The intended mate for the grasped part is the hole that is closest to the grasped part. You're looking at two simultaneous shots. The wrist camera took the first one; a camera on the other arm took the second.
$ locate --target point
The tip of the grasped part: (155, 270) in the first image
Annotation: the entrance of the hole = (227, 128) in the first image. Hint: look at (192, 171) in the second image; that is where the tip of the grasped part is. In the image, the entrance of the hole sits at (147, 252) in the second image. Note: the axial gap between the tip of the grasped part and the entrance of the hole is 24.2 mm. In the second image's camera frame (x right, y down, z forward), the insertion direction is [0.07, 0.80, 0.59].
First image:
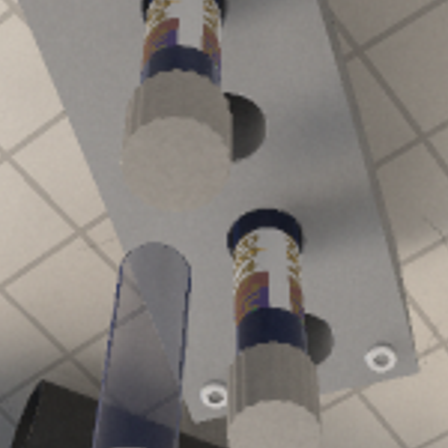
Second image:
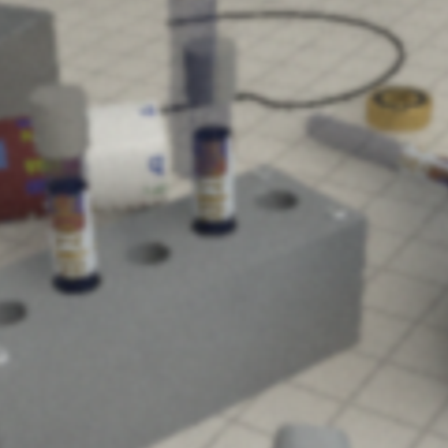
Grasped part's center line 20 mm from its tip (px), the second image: (192, 86)
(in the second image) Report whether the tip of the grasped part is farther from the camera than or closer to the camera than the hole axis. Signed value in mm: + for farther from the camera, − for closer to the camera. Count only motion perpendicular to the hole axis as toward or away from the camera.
-6
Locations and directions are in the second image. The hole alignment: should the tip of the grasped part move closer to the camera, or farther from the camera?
Farther
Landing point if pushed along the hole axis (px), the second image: (195, 264)
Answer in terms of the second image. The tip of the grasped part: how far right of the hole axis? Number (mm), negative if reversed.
11
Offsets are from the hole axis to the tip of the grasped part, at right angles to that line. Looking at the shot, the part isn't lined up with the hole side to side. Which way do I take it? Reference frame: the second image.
Left
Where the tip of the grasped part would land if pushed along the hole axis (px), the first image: (162, 181)
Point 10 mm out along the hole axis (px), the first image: (228, 161)
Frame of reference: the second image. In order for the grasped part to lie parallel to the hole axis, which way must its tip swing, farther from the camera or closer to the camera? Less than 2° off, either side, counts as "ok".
ok
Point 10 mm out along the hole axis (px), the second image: (145, 216)
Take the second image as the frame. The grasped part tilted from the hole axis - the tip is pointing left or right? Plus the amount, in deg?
1° left
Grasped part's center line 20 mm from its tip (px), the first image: (144, 362)
